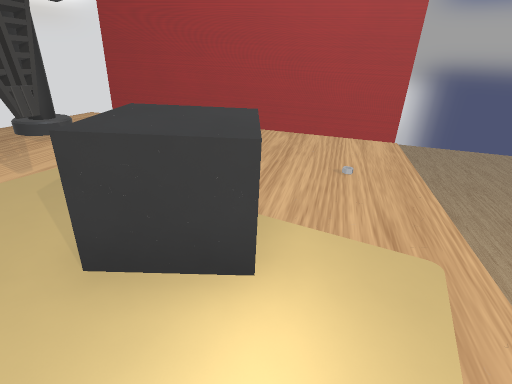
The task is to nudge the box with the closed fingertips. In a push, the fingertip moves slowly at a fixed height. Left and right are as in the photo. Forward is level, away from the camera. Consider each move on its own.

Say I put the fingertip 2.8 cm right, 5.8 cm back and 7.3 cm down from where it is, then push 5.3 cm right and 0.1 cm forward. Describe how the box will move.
It slides, and turns counterclockwise by about 15° (seen from above).

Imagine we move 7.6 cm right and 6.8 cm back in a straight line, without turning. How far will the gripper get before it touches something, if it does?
About 6.4 cm

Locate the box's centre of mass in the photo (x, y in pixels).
[184, 177]

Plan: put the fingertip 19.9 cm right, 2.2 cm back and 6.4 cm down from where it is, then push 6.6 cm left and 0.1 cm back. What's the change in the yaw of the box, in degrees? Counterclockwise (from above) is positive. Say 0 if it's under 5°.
-18

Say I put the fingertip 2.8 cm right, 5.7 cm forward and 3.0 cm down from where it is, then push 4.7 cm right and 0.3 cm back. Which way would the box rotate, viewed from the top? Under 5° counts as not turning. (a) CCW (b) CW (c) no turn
b

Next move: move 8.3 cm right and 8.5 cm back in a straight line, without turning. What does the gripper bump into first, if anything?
The box

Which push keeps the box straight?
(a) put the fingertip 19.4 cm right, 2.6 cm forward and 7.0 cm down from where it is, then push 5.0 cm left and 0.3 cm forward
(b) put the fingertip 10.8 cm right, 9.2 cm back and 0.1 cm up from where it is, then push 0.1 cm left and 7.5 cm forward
(b)
